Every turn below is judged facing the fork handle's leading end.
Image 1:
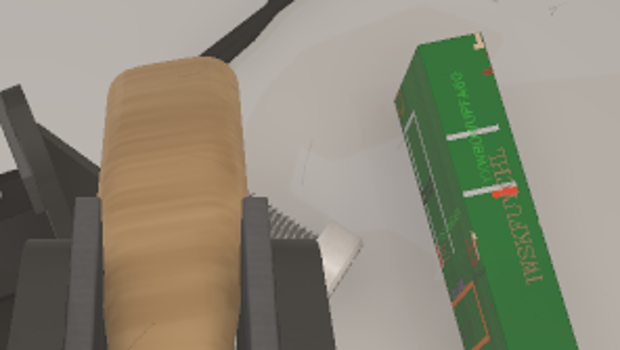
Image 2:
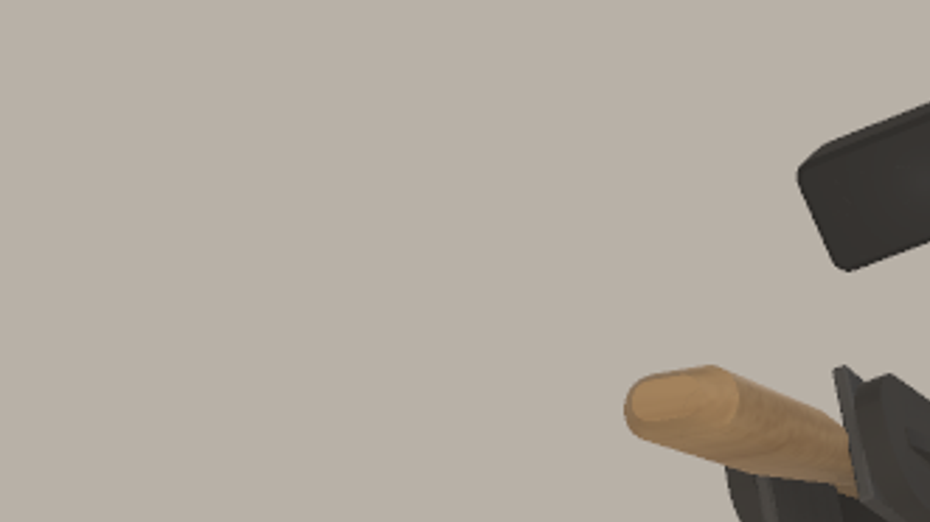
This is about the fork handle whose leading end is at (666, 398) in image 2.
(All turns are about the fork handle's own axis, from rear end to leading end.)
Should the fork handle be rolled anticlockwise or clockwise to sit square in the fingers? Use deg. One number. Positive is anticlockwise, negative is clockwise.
+11

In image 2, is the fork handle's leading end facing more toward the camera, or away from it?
Toward
